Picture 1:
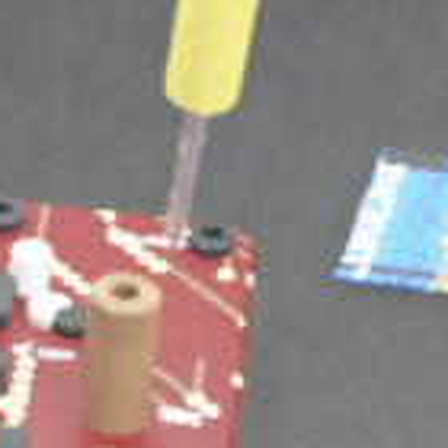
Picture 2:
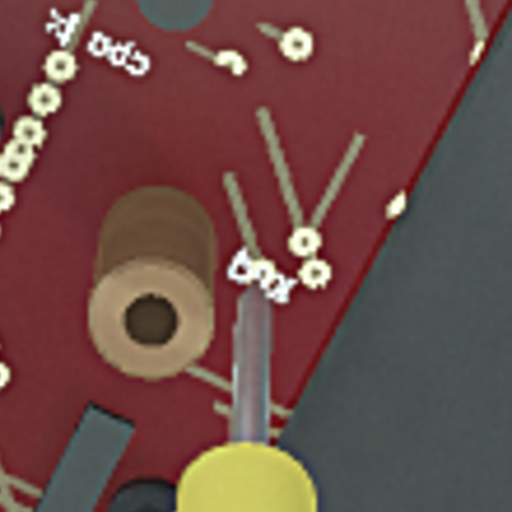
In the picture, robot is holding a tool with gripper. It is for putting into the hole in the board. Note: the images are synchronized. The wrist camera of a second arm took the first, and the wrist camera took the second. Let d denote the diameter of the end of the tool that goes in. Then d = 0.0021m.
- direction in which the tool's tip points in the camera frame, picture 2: [0.03, -0.63, 0.78]
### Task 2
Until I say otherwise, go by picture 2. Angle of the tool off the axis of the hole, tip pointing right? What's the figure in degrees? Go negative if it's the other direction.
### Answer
1
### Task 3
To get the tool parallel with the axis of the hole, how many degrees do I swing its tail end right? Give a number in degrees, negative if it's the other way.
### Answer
1
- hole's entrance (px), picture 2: (151, 320)
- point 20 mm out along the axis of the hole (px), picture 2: (141, 438)
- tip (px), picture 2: (256, 279)
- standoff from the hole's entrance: 1.8 mm
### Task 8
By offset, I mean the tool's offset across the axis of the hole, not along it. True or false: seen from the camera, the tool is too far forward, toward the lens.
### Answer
True
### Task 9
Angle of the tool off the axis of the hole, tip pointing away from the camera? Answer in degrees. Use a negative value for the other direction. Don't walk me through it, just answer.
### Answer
-12
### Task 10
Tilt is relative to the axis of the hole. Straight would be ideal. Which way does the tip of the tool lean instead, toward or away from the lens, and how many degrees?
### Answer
Toward the lens, 12°
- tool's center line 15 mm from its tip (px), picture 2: (250, 413)
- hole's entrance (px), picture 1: (125, 291)
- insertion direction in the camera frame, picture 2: [0.00, -0.46, 0.89]
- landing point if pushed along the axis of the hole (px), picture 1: (169, 266)
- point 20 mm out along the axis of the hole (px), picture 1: (139, 129)
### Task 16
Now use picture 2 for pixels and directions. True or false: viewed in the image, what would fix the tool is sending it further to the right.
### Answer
False
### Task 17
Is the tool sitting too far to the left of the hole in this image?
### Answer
No
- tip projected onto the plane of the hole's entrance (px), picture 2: (255, 270)
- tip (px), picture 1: (170, 253)
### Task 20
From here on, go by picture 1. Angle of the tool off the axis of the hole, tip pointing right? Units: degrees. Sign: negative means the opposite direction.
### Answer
-3
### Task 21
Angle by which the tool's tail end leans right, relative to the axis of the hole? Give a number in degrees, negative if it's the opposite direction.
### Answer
3
